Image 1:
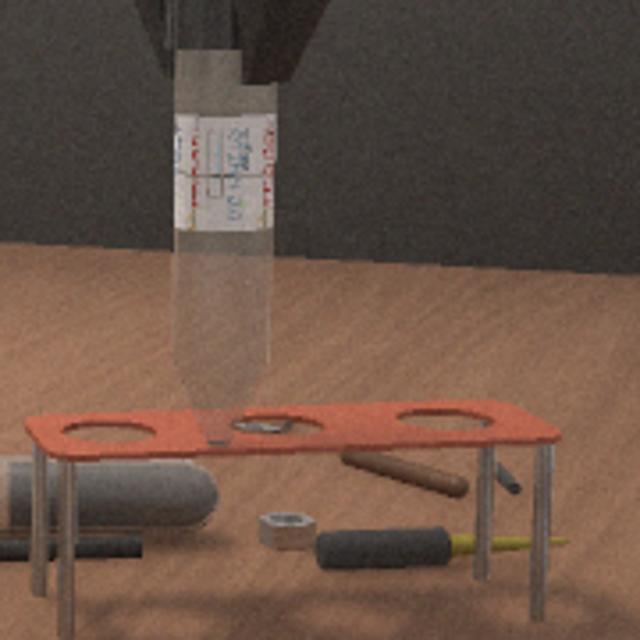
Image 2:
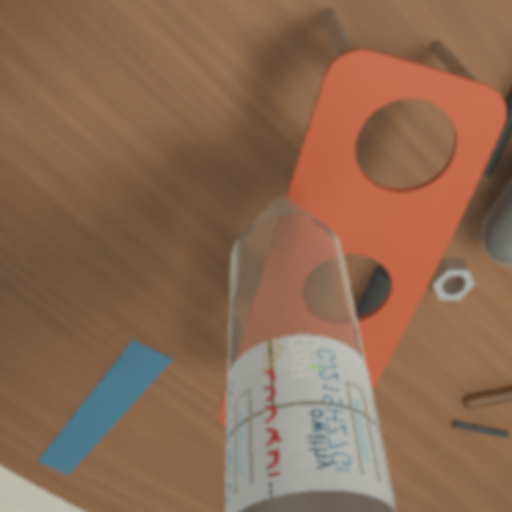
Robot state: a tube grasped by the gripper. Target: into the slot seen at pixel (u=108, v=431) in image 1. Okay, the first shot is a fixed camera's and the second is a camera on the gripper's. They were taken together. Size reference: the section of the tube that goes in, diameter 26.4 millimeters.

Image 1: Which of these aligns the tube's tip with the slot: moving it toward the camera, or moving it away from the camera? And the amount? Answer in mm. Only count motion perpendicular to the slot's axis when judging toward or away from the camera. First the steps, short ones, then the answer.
Image 1: leading end at (218, 443), slot at (108, 431)
Image 2: leading end at (282, 207), slot at (406, 147)
Let g be the gap along the axis, d the offset away from image 1's camera, and s the offset to the right in image 1
s ≈ 30.8 mm
In image 1 it looks -3.0 mm out along the axis: 0.97 g + 0.24 d - 0.01 s = -3.0
In image 2 it looks 0.3 mm out along the axis: 0.49 g + 0.74 d + 0.46 s = 0.3
Solving: g = 2.2 mm, d = -20.2 mm
Answer: 20.2 mm away
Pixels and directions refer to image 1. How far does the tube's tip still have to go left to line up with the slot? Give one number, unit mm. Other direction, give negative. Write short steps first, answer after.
Leading end at (218, 443), slot at (108, 431)
Gap along the axis ≈ 1.9 mm
Pushed straight in, it lands at (218, 450)
Its miss has a component of 109.7 px right
Scale that way ≈ 3.57 px/mm
Offset = 109.7 / 3.57 = 30.7 mm
Answer: 30.7
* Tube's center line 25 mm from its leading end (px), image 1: (220, 356)
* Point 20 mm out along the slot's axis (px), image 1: (109, 364)
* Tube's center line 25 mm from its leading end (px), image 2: (287, 264)
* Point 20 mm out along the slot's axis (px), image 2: (424, 184)
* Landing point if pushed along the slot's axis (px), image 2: (282, 203)
